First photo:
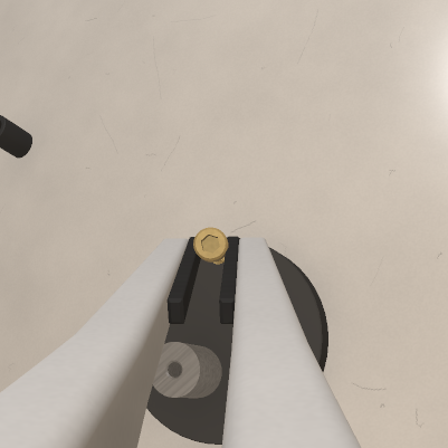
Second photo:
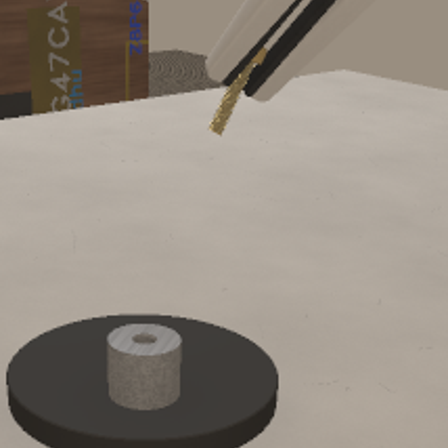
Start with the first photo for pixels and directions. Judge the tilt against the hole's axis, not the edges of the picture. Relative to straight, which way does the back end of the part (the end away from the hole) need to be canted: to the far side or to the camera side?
Far side

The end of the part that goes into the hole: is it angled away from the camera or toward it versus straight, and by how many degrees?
Away from the camera, 24°

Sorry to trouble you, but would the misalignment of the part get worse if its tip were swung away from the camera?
Yes

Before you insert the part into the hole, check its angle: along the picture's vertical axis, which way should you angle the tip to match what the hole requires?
Down

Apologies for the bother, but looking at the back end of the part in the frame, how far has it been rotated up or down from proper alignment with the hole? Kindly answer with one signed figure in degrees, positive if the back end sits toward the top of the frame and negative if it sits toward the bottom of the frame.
-3°

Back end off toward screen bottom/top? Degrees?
Toward screen bottom, 3°

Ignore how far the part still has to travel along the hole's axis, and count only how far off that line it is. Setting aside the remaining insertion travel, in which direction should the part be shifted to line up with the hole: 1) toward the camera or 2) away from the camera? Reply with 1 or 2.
2

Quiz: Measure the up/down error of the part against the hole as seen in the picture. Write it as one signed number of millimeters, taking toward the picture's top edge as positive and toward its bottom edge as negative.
+31 mm
